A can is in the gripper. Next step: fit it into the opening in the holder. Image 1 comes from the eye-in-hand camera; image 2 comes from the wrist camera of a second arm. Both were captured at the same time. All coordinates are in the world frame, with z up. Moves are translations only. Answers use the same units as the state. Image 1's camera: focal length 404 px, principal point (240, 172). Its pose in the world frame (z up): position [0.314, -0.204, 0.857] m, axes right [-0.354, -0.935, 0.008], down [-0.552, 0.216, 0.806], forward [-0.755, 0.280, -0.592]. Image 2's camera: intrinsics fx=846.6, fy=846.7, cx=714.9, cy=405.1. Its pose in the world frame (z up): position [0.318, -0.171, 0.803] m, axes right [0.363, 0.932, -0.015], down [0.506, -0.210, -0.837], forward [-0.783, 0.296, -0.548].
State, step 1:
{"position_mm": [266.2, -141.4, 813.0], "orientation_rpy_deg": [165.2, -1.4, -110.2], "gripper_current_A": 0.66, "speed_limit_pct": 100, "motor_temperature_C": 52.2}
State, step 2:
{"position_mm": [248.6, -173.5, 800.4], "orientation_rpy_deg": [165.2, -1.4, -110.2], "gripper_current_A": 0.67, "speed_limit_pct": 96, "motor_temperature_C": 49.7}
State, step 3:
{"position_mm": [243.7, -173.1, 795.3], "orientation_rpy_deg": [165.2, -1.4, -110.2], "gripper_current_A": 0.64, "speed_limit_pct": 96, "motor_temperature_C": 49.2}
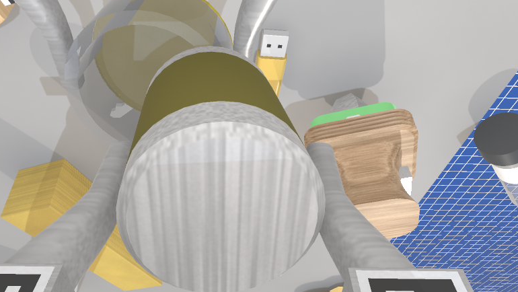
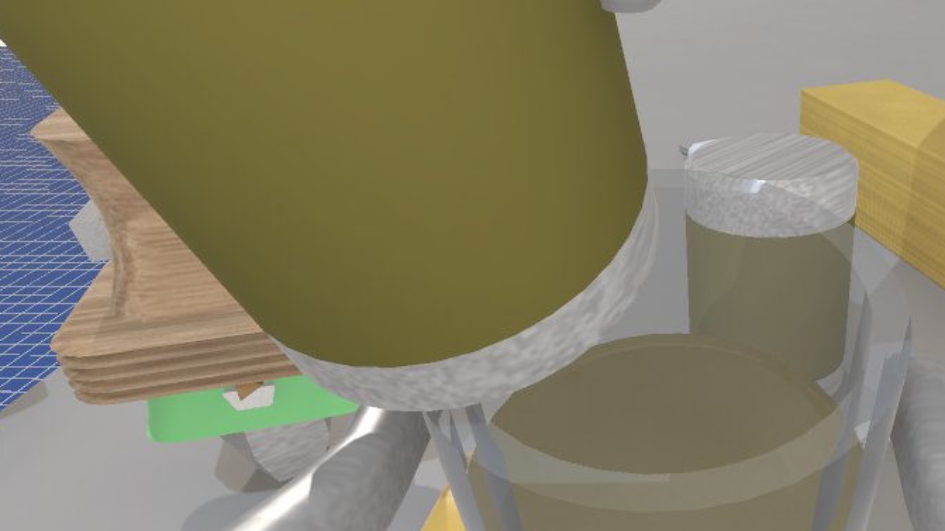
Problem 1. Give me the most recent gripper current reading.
0.64 A
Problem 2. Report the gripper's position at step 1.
[266.2, -141.4, 813.0]
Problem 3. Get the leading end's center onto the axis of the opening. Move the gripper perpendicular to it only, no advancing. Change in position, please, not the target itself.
[9.2, 16.7, -1.2]
